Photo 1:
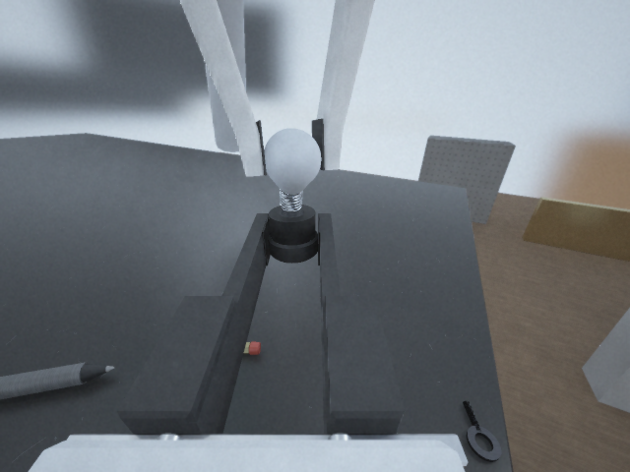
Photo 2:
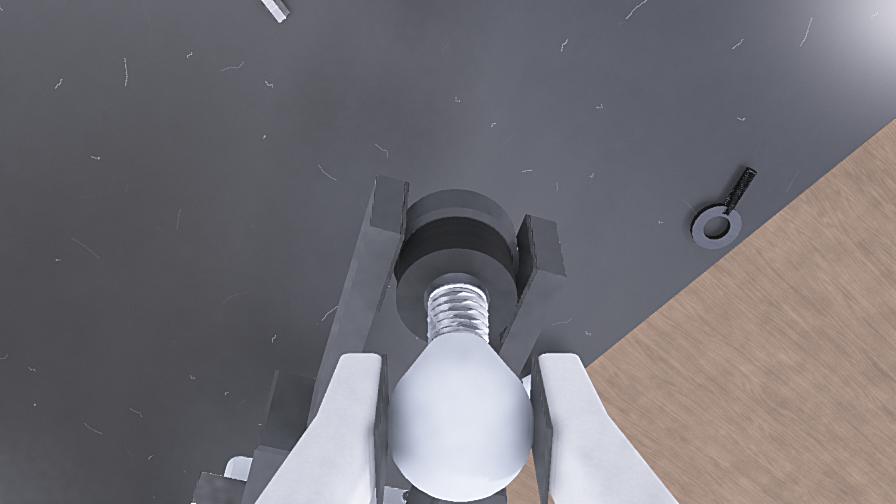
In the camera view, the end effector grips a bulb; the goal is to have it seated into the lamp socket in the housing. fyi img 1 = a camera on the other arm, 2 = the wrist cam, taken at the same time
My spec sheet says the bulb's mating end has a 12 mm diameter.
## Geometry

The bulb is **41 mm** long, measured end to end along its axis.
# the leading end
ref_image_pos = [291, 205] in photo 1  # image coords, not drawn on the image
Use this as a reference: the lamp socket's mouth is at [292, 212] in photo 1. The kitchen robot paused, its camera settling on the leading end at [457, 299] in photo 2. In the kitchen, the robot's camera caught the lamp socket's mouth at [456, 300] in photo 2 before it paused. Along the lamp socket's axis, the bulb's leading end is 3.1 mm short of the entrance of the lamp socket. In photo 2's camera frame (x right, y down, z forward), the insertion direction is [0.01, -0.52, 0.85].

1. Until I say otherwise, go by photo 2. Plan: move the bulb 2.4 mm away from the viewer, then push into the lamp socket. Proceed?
Not yet. Tilt the bulb's tail end 19° toward the viewer, pivoting on its leading end. Then make that move, and push it straight in.
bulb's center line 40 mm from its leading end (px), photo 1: [293, 132]
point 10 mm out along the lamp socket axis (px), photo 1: [291, 194]
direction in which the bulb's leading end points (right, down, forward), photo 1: [-0.09, 0.68, 0.72]
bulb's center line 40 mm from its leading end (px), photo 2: [461, 491]
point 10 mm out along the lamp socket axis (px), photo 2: [457, 330]
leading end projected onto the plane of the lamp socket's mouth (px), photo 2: [457, 290]
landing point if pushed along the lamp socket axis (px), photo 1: [291, 210]
